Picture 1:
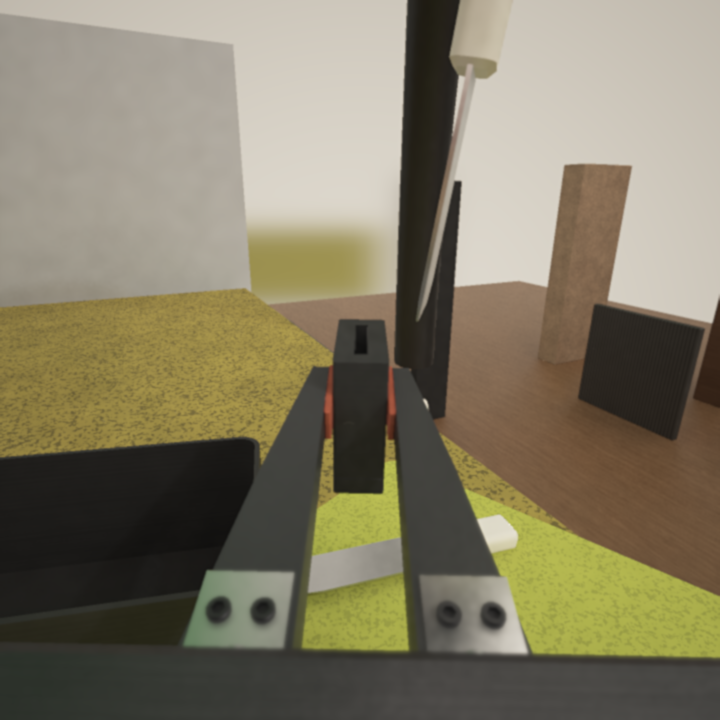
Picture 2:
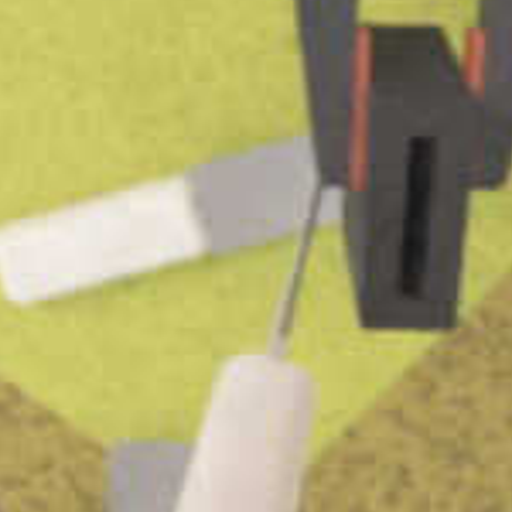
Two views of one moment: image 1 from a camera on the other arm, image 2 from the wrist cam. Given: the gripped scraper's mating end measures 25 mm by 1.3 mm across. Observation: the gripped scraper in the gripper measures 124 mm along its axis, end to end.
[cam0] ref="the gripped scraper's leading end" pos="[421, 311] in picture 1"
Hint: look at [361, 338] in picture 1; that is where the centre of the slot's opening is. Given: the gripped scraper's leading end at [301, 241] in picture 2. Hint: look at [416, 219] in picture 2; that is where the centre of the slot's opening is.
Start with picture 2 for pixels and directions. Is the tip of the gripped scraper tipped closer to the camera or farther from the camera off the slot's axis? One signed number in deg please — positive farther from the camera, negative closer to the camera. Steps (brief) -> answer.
Tip at [301, 241]
50 mm back along its center line: [271, 364]
If it were straight, that would be at [317, 373]
The difference has a component of 17.7 px closer to the camera
At about 6.66 px/mm, that's 17.7 / 6.66 = 2.7 mm
Its rear end leans asin(2.7 / 50) = 3° that way, so its tip points farther from the camera
Answer: 3
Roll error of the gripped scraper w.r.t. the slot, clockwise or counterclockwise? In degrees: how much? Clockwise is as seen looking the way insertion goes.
clockwise, 14°
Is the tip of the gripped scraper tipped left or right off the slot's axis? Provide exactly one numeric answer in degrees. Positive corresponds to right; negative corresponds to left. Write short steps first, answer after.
Tip at [301, 241]
50 mm back along its center line: [271, 364]
If it were straight, that would be at [317, 373]
The difference has a component of 43.6 px left
At about 7.33 px/mm, that's 43.6 / 7.33 = 5.9 mm
Its rear end leans asin(5.9 / 50) = 7° that way, so its tip points right
Answer: 7
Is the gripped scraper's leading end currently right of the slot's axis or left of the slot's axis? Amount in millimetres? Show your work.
Tip at [301, 241], slot at [416, 219]
Gap along the axis ≈ 9.9 mm
Pushed straight in, it lands at [299, 219]
Its miss has a component of 115.1 px left
Scale that way ≈ 5.98 px/mm
Offset = 115.1 / 5.98 = 19.2 mm
Answer: left, 19.2 mm
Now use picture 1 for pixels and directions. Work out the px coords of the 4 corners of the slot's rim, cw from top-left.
[355, 324], [367, 325], [368, 354], [353, 354]
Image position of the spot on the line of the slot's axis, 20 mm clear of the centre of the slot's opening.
[362, 280]
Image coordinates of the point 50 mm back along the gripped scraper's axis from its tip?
[456, 148]
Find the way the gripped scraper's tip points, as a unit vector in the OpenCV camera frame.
[-0.15, 0.90, 0.41]
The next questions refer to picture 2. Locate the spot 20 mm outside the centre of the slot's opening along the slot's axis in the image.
[430, 263]
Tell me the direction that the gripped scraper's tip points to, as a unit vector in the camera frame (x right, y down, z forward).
[0.12, -0.50, 0.86]
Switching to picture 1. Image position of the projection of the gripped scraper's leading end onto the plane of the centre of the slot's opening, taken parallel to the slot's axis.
[419, 339]
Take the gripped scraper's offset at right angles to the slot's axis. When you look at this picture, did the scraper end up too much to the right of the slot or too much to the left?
right
